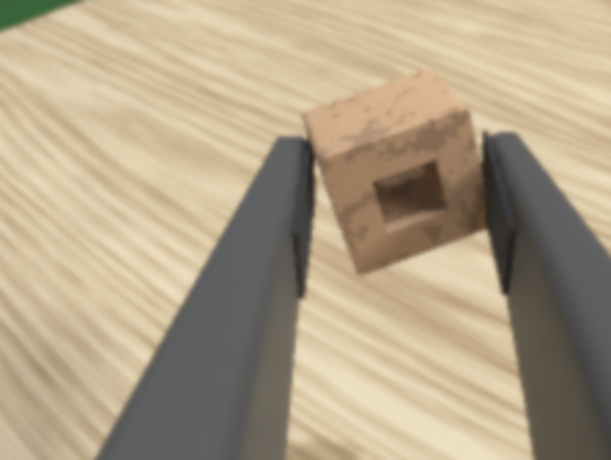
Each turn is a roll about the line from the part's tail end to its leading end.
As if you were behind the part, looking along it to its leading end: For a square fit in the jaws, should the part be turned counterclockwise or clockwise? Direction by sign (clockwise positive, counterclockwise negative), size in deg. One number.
13
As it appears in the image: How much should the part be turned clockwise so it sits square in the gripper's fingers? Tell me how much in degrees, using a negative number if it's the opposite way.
13
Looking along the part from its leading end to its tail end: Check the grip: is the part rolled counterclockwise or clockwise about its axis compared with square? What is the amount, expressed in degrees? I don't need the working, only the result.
Clockwise, 13 degrees
